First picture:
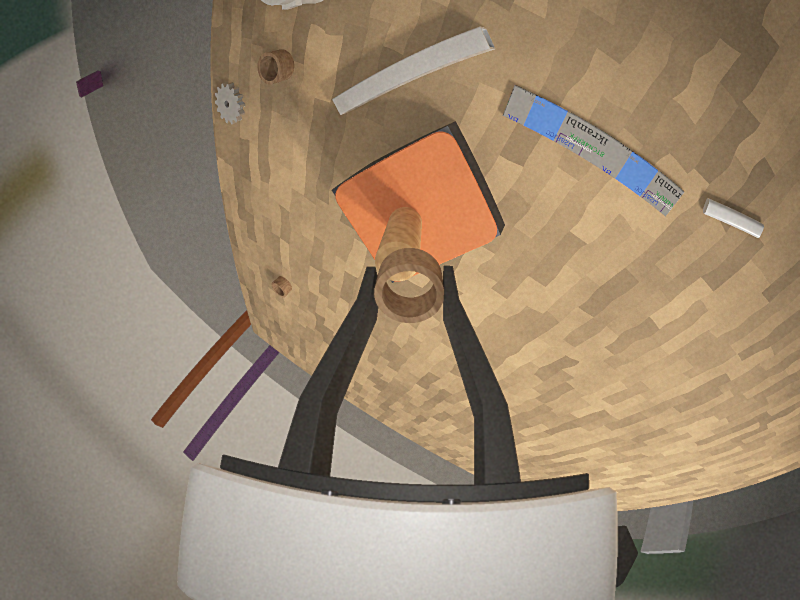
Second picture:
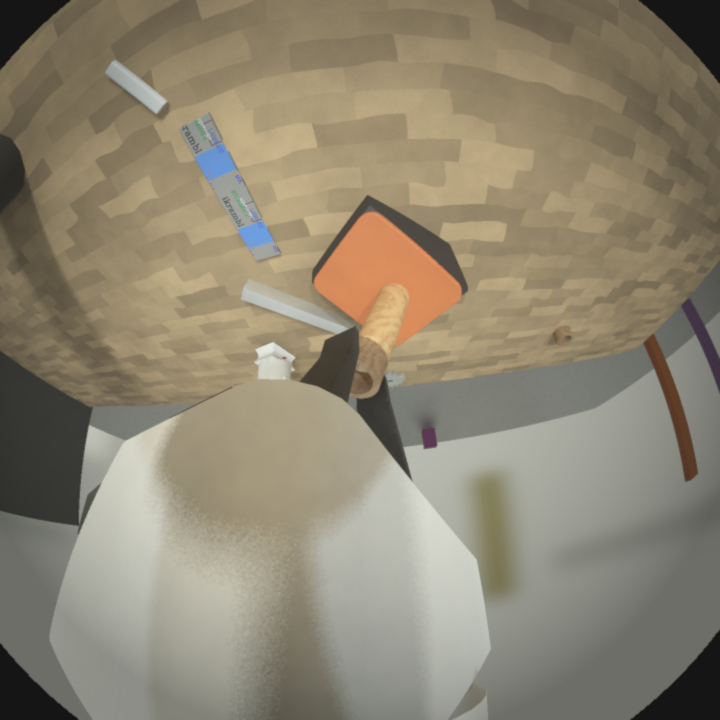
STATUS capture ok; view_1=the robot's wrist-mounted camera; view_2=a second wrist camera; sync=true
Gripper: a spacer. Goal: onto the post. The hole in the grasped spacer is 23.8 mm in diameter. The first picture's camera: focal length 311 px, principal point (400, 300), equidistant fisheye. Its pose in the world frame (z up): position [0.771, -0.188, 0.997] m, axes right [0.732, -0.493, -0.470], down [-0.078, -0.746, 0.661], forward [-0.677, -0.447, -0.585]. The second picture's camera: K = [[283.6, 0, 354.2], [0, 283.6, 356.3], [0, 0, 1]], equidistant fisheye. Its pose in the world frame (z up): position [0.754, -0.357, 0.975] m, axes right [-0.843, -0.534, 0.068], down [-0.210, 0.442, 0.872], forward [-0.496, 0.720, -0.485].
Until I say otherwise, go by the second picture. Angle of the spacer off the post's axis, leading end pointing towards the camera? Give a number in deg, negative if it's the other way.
-2
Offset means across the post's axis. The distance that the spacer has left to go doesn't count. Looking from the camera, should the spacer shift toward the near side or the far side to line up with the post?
Far side
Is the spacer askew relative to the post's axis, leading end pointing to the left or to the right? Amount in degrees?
Right, 1°
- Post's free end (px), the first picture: (396, 263)
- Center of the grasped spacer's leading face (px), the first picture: (410, 276)
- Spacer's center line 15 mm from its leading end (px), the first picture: (409, 293)
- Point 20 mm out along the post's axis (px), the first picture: (392, 283)
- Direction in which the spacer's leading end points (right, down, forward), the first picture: [0.05, -0.55, 0.83]
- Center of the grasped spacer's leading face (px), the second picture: (361, 356)
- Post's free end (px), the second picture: (371, 353)
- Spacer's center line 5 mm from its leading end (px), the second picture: (357, 362)
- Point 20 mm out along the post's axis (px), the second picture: (360, 378)
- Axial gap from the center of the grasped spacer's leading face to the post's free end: 11.4 mm
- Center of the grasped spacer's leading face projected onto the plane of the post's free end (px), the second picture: (367, 342)
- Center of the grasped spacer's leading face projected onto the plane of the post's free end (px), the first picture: (411, 265)
